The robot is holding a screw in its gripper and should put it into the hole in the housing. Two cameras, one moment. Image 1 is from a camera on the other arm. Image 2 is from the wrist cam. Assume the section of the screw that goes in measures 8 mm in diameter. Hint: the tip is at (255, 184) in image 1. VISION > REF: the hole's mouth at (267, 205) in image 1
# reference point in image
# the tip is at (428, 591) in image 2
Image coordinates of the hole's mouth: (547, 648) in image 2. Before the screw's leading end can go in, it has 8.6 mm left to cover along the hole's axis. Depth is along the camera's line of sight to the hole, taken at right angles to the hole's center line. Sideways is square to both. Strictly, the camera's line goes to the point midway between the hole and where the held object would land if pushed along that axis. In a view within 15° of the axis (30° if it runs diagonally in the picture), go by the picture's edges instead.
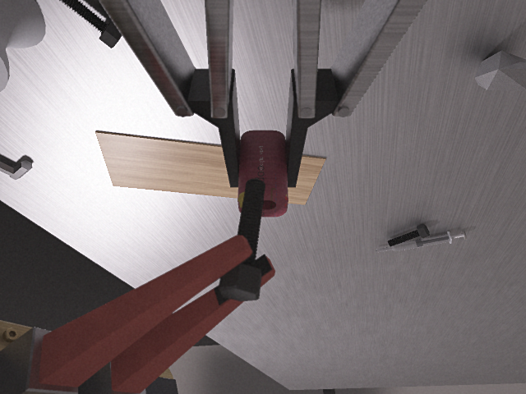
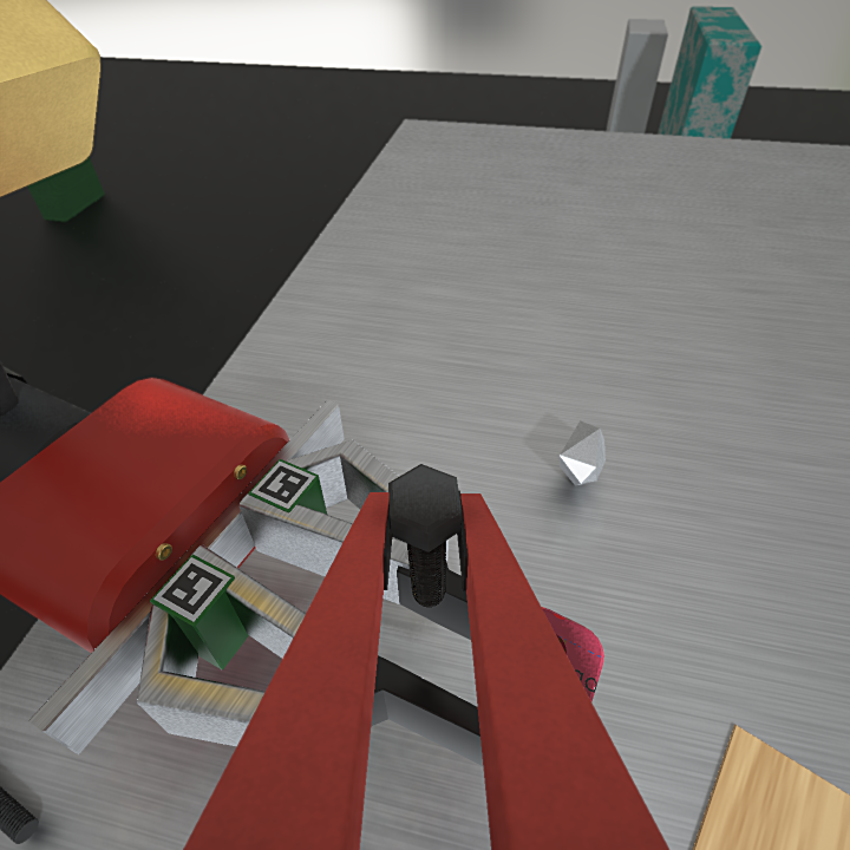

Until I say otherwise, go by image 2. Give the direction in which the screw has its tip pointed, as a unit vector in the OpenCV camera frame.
[0.02, 0.61, 0.79]

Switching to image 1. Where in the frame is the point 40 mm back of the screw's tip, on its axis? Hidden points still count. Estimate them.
(240, 282)

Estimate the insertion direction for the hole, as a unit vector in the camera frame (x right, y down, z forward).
[0.00, -0.84, 0.54]

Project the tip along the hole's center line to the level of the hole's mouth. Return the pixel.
(256, 166)

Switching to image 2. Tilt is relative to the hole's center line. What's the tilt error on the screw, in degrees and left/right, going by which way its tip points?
2° right

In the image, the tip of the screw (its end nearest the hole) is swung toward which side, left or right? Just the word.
right

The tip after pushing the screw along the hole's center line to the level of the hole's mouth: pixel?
(426, 607)

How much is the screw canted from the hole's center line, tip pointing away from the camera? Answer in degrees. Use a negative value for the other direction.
6

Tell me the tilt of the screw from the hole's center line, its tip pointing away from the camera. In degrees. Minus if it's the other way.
6

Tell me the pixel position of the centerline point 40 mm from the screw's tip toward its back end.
(424, 507)

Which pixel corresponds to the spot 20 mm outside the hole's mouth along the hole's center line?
(567, 612)

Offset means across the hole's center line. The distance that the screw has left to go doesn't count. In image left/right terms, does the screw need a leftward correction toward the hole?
No

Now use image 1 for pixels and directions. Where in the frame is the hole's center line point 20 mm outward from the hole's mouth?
(267, 243)

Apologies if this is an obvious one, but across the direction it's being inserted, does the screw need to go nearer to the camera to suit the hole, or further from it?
further

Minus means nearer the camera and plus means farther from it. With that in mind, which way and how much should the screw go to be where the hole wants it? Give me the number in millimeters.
+30.0 mm
